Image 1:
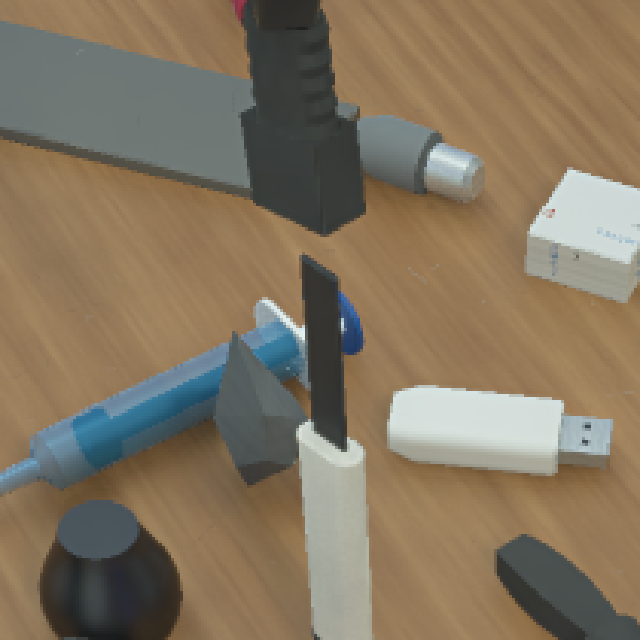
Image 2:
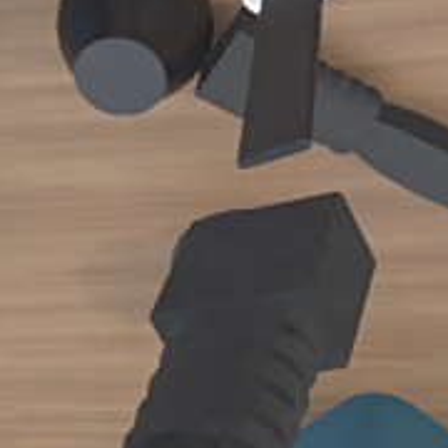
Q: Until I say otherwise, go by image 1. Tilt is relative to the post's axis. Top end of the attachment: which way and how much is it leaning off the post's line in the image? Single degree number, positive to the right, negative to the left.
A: -3°
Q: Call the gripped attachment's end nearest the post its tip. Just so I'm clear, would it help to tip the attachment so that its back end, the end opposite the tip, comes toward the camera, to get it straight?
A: Yes
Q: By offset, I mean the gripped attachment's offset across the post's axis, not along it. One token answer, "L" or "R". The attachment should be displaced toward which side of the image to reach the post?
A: R
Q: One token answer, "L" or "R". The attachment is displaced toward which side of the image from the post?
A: L
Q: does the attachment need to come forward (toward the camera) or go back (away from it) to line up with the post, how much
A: back, 2.2 mm
